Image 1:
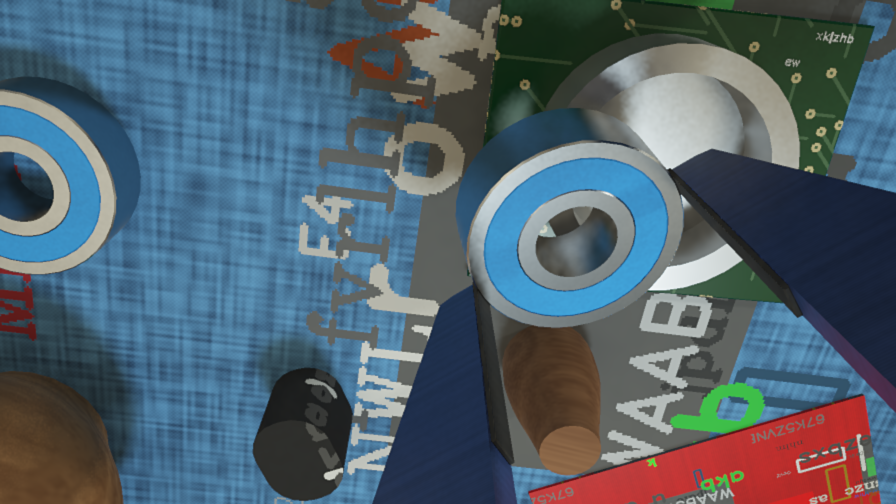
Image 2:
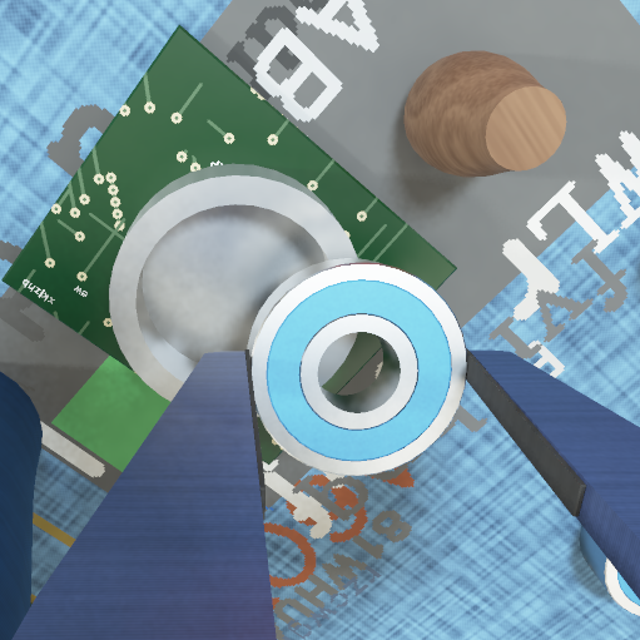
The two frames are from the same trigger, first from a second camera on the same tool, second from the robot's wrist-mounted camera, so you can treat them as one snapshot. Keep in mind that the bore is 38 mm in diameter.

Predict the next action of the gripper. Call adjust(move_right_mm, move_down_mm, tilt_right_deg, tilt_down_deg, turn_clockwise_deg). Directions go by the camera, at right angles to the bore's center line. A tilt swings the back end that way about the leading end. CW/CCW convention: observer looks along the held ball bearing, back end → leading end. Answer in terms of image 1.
adjust(21.8, -3.7, -7, -10, 0)
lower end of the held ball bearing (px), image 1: (556,204)
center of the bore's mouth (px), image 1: (669,175)
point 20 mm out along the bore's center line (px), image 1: (707,213)
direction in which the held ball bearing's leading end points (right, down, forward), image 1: [-0.14, -0.56, 0.82]
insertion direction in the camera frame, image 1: [-0.02, -0.40, 0.91]
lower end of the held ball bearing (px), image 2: (345,358)
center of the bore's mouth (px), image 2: (236,306)
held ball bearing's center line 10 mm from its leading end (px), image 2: (355,369)
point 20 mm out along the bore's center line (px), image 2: (240,346)
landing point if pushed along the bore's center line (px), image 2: (341,348)
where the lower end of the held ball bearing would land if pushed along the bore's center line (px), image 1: (552,195)

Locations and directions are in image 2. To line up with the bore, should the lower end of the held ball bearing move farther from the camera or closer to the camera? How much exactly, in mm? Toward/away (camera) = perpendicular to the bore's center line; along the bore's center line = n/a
closer, 14.1 mm

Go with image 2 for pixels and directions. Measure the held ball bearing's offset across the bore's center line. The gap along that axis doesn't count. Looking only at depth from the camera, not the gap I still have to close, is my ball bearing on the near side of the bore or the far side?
It's on the far side.
